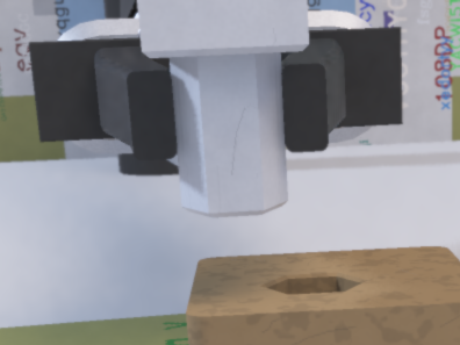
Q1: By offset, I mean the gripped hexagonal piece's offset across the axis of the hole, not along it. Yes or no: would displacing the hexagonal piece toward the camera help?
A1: No
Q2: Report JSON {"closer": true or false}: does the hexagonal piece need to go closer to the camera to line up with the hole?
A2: {"closer": false}
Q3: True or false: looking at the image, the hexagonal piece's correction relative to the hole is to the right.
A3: True
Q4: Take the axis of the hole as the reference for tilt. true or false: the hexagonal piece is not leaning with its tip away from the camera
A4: false
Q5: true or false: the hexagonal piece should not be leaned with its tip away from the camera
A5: true
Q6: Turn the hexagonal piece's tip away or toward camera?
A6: toward
